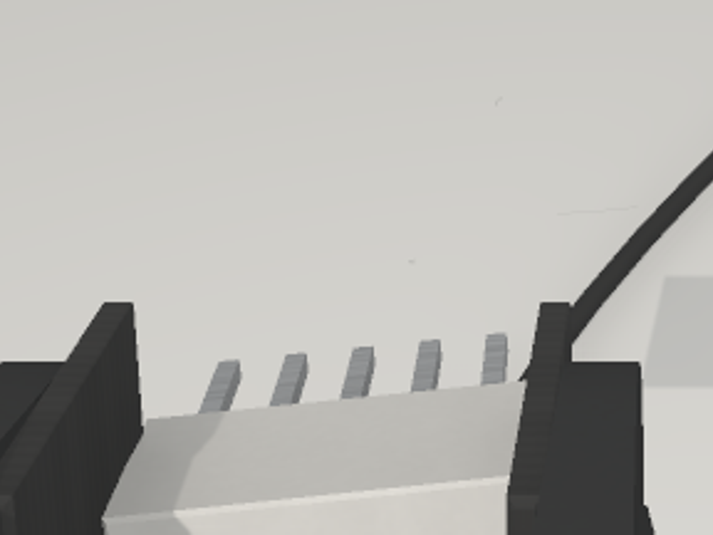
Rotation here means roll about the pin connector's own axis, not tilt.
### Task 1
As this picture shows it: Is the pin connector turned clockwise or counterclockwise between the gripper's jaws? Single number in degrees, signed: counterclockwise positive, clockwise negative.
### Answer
4.5
